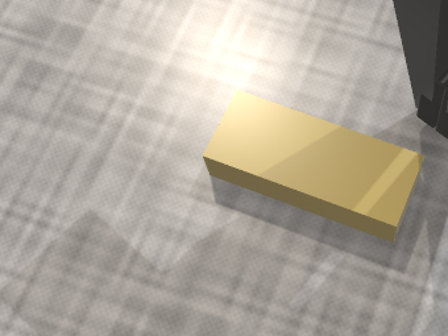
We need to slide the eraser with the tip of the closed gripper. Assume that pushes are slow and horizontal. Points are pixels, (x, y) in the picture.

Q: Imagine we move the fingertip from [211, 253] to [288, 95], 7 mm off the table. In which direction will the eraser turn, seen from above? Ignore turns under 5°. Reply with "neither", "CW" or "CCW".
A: CW
